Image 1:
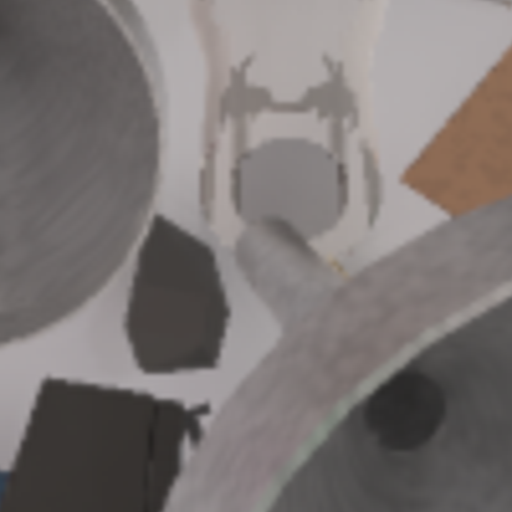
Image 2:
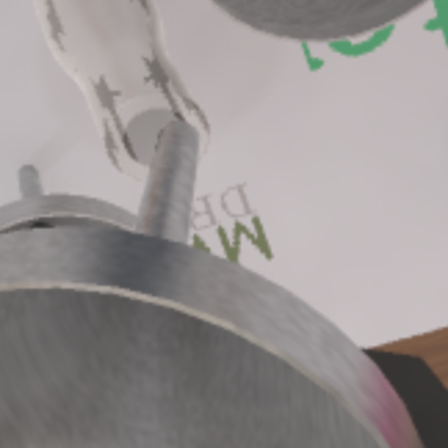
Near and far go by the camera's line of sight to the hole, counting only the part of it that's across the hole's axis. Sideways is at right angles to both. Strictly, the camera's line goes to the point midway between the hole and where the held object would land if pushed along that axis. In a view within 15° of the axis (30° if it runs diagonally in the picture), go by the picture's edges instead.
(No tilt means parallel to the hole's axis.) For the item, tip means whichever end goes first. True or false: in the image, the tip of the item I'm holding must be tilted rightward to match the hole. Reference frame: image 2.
False
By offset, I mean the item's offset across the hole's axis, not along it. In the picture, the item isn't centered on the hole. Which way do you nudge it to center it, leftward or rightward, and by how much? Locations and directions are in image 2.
Leftward, 3 mm
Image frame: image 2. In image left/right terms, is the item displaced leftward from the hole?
No
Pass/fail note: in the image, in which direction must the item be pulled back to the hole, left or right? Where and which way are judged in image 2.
Left
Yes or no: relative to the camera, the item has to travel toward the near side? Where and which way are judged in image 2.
No
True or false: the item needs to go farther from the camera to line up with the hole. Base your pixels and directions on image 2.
True
